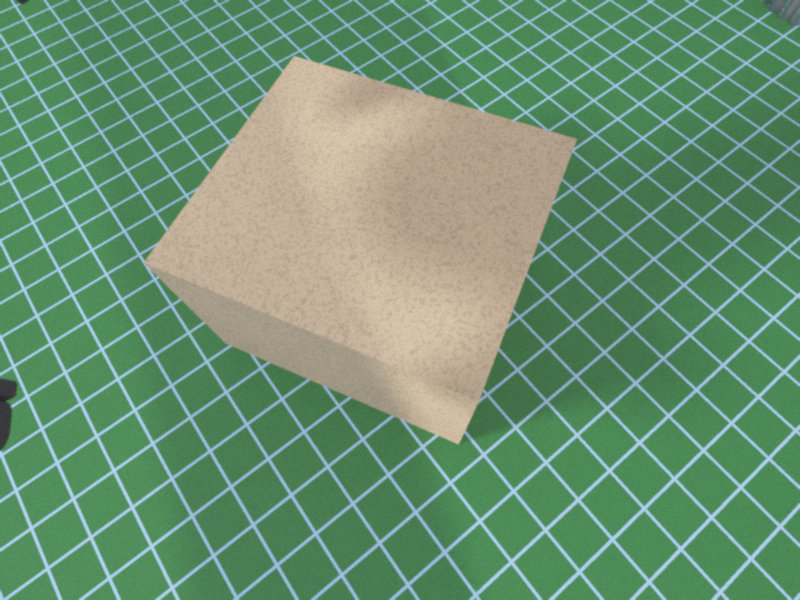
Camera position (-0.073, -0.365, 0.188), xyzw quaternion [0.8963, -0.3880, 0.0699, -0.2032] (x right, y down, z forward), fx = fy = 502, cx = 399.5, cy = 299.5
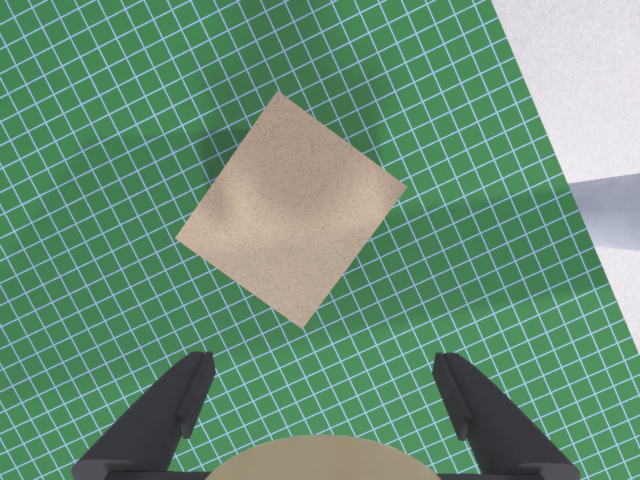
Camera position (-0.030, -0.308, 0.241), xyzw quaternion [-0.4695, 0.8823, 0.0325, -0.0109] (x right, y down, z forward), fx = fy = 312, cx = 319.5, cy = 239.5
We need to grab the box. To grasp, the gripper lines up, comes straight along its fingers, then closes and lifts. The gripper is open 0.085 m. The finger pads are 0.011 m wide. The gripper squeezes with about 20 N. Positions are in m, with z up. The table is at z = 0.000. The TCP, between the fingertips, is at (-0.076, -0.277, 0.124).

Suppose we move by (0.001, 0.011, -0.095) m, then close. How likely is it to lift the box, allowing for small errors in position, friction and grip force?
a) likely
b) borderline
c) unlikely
c

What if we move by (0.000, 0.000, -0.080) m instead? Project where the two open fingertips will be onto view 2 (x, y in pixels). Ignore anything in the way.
(257, 304) and (389, 304)

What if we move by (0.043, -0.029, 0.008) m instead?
(203, 228) and (445, 228)

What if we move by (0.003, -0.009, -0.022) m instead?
(243, 323) and (429, 324)

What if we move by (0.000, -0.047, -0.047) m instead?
(316, 274) and (477, 274)
